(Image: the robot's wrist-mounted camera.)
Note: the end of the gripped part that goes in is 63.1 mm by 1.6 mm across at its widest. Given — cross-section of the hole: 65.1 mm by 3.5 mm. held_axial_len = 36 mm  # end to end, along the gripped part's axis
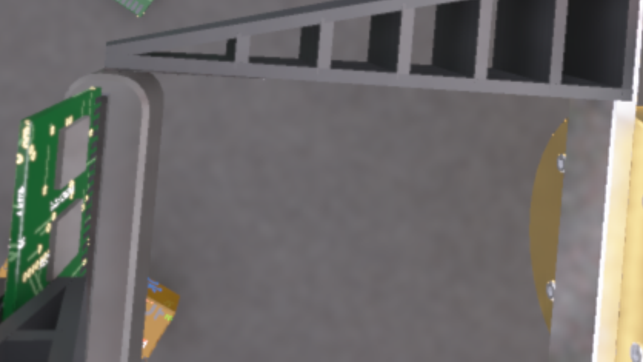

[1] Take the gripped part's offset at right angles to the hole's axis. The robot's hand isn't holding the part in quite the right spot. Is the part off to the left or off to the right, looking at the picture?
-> It's off to the right.
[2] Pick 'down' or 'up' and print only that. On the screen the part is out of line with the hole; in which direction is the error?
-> up
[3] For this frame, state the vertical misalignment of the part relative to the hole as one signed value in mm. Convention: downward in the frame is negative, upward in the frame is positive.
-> +4.2 mm
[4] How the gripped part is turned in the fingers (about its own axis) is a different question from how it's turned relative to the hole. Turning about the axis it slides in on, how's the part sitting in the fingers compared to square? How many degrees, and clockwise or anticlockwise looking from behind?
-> 5 degrees clockwise
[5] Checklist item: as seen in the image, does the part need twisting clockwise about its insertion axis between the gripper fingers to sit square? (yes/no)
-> No
